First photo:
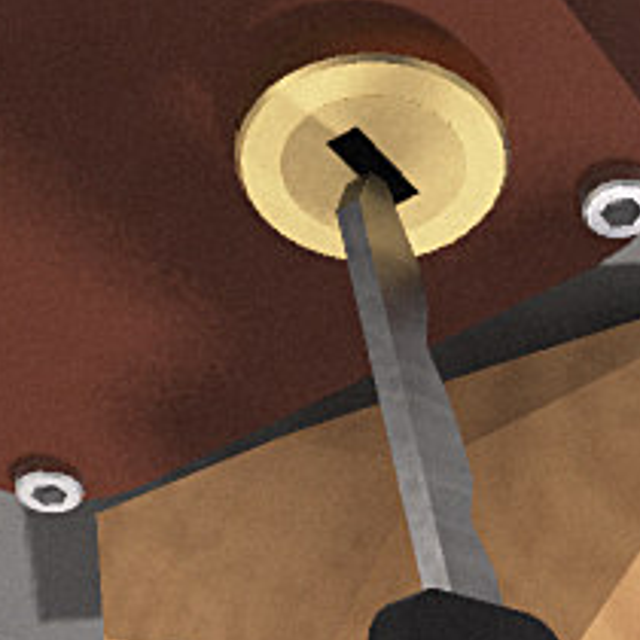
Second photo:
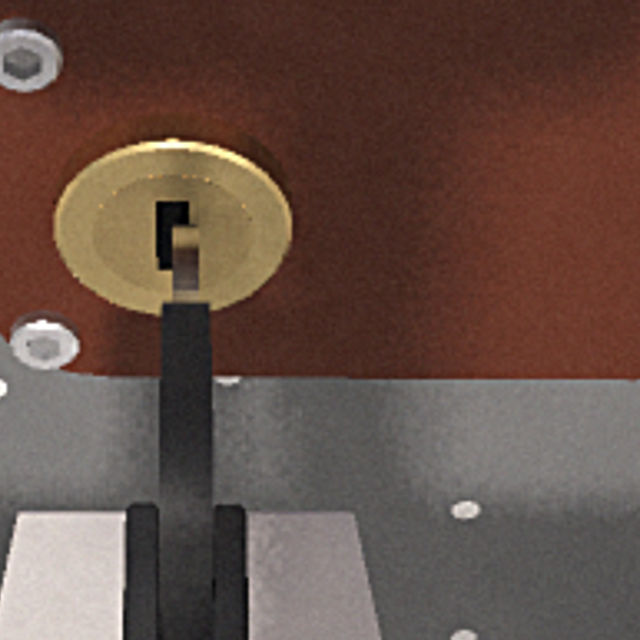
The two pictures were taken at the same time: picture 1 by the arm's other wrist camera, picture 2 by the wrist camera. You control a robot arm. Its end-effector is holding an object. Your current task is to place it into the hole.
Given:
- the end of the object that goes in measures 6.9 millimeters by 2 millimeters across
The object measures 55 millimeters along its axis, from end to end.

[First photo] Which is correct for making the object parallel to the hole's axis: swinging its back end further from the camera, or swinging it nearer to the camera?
nearer
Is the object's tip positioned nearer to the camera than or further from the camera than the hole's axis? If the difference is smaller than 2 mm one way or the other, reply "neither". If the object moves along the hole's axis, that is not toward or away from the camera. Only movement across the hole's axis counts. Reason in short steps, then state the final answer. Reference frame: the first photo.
The first photo: tip at (366, 182), hole at (373, 167)
The second photo: tip at (185, 235), hole at (173, 235)
Let g be the gap along the axis, d the offset away from the first photo's camera, and s the offset to the right in the first photo
s ≈ -0.6 mm
In the first photo it looks 1.0 mm out along the axis: 0.69 g + 0.72 d = 1.0
In the second photo it looks 0.0 mm out along the axis: 0.68 g - 0.61 d - 0.4 s = 0.0
Solving: g = 0.5 mm, d = 0.9 mm
Answer: neither
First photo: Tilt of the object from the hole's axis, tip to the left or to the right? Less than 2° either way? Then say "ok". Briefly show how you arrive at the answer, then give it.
Tip at (366, 182)
30 mm back along its center line: (461, 585)
If it were straight, that would be at (377, 535)
The difference has a component of 84.1 px to the right
At about 15.61 px/mm, that's 84.1 / 15.61 = 5.4 mm
Its back end leans asin(5.4 / 30) = 10° that way, so its tip points to the left
Answer: left
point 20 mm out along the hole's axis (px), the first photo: (381, 393)
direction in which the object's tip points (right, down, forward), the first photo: [-0.23, -0.95, 0.21]
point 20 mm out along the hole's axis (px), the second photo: (169, 421)
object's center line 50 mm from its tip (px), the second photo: (185, 585)
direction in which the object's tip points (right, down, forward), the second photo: [0.01, -0.50, 0.87]
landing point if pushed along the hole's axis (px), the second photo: (185, 231)
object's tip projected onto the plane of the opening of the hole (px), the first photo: (365, 177)
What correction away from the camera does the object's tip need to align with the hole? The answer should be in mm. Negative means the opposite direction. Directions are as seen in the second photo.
+0.4
